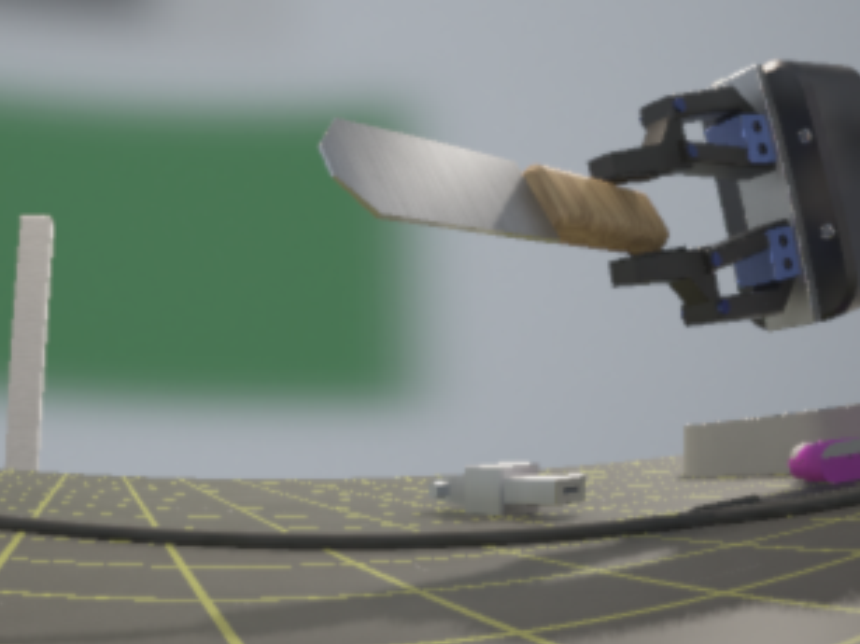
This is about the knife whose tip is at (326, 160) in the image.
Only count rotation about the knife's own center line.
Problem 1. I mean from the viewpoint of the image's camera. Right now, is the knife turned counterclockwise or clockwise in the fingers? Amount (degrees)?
24.8 degrees counterclockwise
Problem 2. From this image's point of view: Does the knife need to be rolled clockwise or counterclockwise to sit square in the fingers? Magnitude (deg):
24.8 degrees clockwise
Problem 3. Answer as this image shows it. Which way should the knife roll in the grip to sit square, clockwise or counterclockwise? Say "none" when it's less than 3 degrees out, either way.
clockwise
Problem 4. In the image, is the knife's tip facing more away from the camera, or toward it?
toward
